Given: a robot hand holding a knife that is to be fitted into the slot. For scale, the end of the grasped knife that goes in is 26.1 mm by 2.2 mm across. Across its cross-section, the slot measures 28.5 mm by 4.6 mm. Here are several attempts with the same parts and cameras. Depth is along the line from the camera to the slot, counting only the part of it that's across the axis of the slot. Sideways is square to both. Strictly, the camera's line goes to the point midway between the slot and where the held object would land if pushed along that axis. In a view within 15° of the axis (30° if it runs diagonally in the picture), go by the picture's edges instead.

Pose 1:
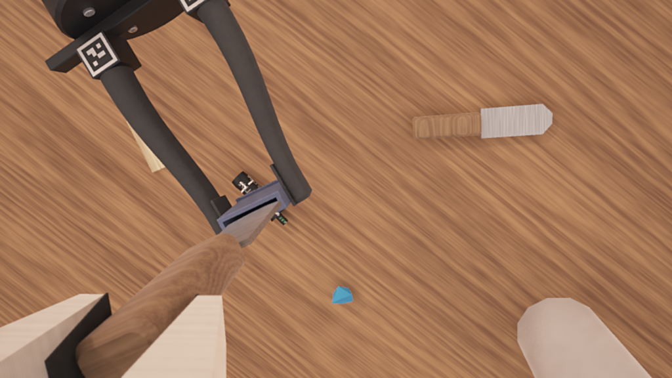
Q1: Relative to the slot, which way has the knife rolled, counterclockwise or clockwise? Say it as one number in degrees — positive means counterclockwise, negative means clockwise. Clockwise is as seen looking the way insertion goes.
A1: +1
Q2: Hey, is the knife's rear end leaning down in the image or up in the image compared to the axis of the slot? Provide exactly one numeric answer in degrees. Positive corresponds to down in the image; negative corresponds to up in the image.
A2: 0
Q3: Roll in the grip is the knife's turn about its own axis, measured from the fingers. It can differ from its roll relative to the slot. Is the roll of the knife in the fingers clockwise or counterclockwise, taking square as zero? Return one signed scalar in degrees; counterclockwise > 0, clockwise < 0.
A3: +27
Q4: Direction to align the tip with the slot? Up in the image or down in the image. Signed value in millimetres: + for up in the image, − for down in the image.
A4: -2.4
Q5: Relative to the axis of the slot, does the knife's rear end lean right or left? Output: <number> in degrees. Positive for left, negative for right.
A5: 0
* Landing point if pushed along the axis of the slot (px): [260, 209]

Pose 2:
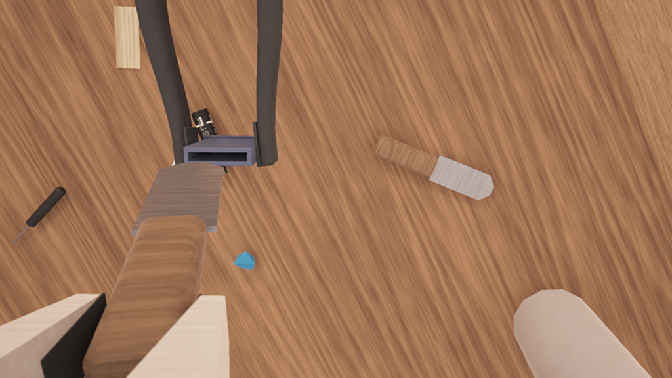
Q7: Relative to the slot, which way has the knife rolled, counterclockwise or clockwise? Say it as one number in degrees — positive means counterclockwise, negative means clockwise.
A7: -1
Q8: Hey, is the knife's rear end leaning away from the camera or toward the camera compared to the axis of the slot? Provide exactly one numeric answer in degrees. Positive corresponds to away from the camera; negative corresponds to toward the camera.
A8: -4
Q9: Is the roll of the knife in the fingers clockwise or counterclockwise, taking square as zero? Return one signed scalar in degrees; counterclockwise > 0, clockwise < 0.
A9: -2
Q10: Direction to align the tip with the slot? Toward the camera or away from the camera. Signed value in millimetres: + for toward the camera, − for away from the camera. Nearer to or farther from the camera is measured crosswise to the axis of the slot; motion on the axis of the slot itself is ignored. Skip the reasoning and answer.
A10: +4.5
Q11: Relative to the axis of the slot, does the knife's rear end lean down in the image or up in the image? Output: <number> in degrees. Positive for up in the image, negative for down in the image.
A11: -16
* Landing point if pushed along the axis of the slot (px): [206, 156]

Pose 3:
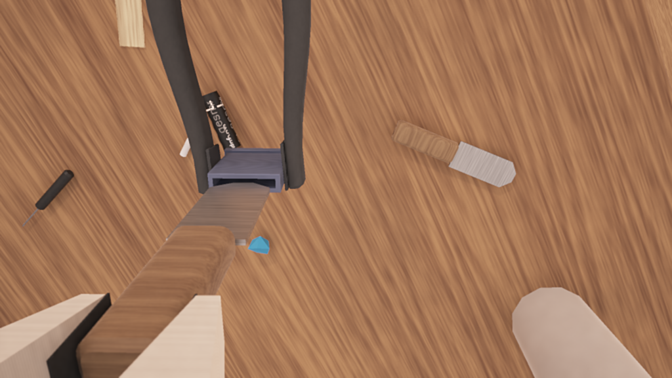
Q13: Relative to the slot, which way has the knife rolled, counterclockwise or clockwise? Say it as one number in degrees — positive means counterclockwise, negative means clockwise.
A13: 0
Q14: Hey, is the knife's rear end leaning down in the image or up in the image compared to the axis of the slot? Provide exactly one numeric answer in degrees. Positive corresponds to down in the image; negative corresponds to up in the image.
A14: 0
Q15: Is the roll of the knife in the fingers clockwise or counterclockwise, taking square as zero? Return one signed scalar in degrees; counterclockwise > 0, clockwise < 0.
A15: 0
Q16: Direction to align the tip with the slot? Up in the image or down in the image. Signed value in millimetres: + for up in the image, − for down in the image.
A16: 0.0
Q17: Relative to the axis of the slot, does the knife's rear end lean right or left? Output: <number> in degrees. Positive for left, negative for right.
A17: 0
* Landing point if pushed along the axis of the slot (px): [244, 183]

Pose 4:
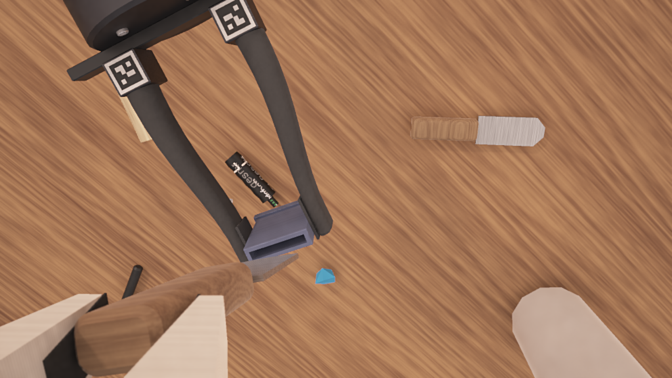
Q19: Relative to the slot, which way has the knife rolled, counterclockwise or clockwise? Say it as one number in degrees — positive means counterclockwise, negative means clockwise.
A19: -8
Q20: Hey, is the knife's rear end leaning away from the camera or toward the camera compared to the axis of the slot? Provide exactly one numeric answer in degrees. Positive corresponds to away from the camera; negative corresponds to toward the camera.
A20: -17
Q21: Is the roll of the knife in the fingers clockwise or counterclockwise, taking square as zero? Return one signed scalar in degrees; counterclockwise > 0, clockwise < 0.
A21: +11
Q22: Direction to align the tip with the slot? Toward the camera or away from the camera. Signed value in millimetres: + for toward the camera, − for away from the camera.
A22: +0.1
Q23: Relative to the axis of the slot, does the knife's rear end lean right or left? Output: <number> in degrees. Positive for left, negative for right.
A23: +13
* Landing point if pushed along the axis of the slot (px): [277, 247]

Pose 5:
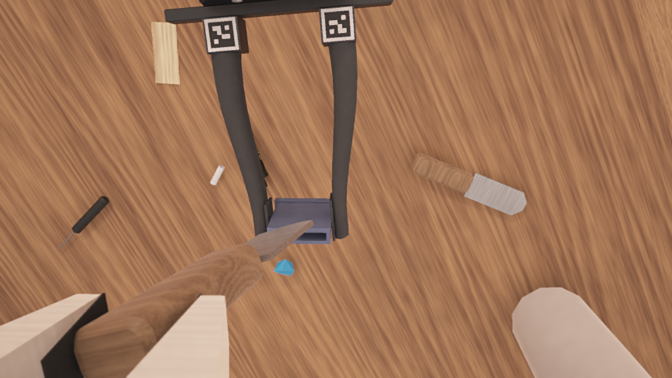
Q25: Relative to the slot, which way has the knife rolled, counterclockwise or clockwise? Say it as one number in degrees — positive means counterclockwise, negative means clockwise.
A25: +19
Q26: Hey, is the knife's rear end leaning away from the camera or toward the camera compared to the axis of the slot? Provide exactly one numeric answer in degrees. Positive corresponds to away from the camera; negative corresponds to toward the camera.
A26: -8
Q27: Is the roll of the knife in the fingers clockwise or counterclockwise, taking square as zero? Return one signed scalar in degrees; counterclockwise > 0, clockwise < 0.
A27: +18
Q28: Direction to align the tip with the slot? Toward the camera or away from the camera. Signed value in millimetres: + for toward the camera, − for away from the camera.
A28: -16.2
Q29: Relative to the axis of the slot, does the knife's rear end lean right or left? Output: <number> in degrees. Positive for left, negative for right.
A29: +14
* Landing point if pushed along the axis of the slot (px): [296, 206]

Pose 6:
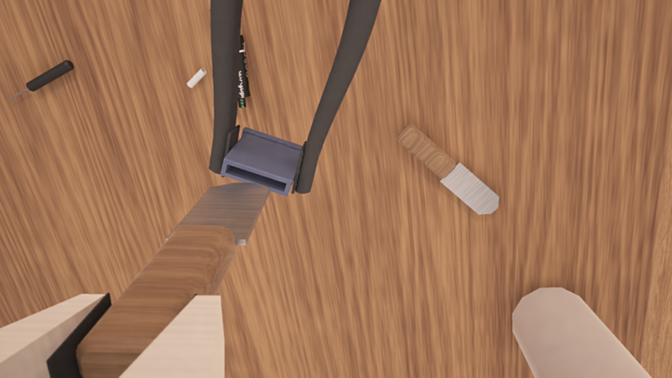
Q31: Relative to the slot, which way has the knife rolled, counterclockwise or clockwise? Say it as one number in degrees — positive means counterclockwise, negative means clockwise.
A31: +18
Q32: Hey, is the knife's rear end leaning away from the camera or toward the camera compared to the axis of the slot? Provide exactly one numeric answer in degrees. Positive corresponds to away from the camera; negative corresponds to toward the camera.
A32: -7
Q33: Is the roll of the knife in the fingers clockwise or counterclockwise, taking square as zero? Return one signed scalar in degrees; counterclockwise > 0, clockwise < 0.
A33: 0
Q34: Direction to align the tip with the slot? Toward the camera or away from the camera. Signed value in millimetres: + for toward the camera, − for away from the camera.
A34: +2.2
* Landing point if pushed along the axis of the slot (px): [247, 178]
